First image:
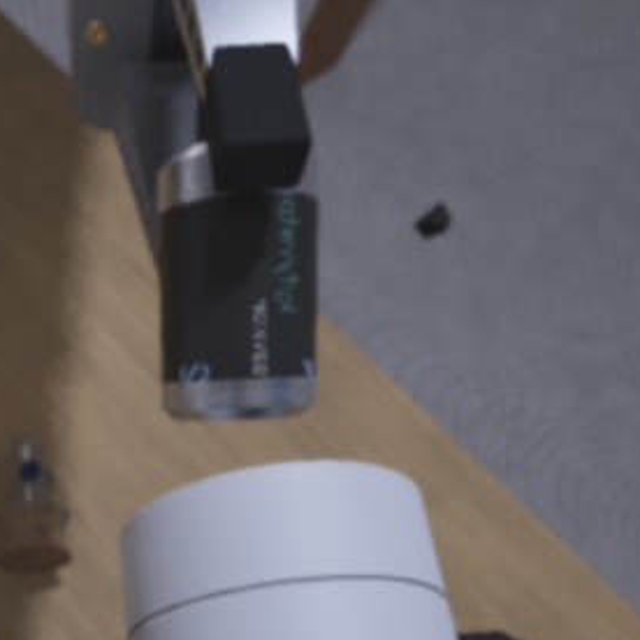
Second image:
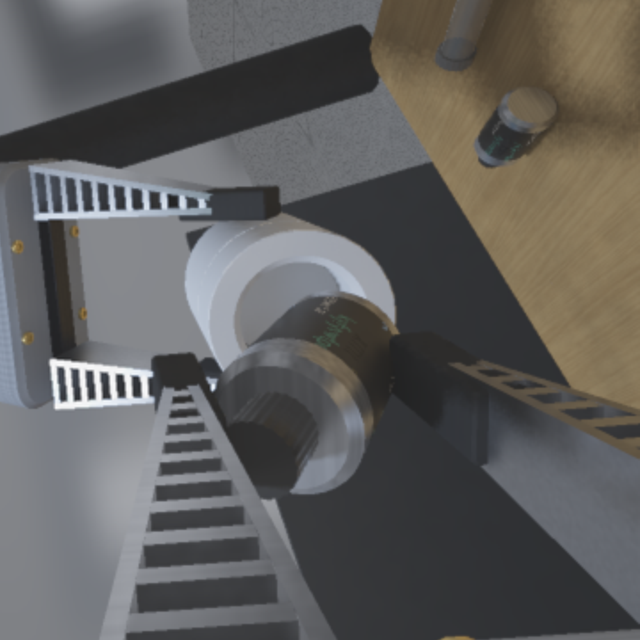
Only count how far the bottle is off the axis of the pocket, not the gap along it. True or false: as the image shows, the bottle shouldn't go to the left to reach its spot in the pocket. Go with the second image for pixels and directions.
False
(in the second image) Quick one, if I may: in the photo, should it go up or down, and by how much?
Down, 1 mm
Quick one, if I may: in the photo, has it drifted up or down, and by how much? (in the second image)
Up, 1 mm
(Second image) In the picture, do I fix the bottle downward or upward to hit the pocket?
Fix it downward in the picture.
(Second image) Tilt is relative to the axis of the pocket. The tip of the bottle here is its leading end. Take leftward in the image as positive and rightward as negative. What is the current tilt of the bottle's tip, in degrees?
-32°
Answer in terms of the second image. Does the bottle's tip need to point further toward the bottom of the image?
Yes
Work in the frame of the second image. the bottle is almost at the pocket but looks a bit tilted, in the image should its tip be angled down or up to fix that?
its tip should be angled down.
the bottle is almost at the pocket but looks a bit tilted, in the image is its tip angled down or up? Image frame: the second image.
its tip is angled up.
